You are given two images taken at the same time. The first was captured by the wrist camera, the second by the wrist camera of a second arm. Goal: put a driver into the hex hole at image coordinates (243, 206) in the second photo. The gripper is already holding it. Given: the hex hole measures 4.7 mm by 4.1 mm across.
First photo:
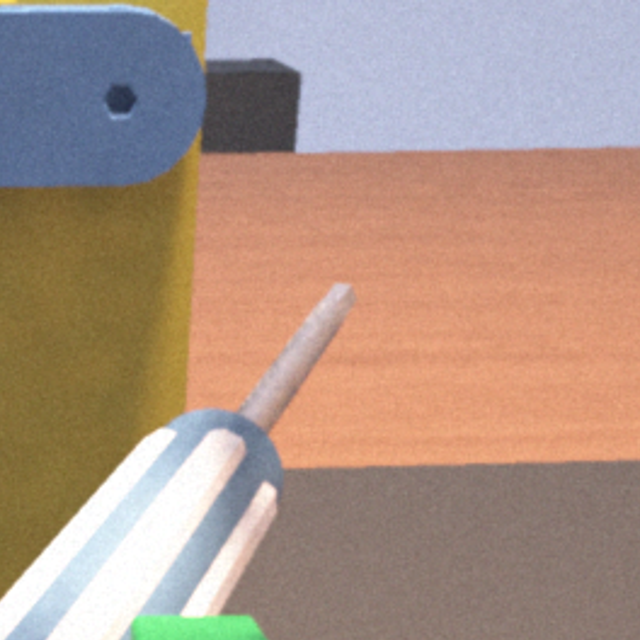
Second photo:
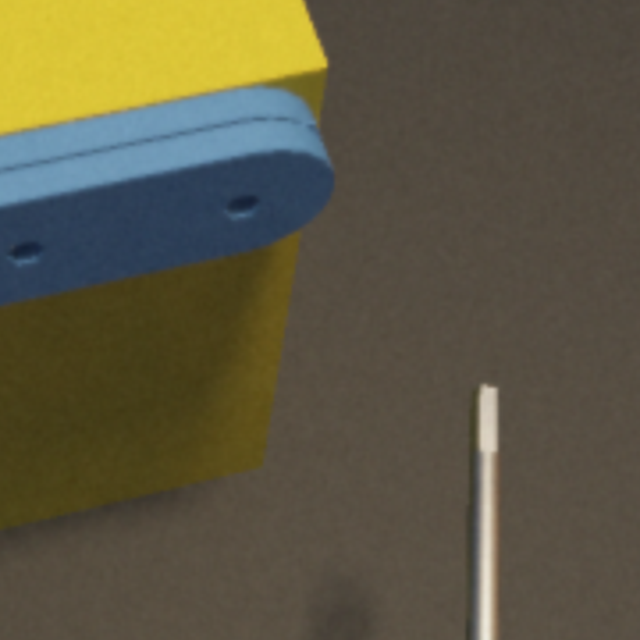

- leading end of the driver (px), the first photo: (342, 297)
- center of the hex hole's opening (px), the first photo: (120, 101)
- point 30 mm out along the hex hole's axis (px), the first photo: (138, 131)
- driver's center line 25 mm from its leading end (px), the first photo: (309, 342)
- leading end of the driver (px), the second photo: (485, 390)
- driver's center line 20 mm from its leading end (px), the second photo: (484, 525)
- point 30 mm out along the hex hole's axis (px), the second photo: (309, 409)
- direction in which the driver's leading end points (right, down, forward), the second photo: [0.11, -0.87, 0.47]
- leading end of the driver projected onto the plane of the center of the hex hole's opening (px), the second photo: (429, 249)
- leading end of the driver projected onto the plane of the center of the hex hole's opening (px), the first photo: (310, 258)

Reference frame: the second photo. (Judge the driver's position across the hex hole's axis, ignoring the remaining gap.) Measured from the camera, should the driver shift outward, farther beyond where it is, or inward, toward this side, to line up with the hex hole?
Inward

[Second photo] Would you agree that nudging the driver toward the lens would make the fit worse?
No

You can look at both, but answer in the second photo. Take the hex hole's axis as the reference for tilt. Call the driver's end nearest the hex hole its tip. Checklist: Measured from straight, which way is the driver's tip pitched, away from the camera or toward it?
The tip is pitched 6° away from the camera.

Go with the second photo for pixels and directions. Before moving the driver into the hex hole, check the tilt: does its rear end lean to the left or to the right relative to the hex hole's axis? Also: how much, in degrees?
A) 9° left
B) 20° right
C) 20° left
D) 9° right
C

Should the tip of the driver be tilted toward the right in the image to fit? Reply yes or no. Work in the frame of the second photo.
no

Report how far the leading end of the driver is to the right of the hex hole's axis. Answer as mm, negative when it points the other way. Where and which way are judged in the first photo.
+30.2

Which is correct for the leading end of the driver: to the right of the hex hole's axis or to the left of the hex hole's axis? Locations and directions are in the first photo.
right

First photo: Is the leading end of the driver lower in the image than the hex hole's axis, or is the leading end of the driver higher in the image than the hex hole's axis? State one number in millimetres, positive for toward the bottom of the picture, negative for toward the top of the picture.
+22.7

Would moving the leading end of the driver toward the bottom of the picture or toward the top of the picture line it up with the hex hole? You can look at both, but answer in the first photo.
up
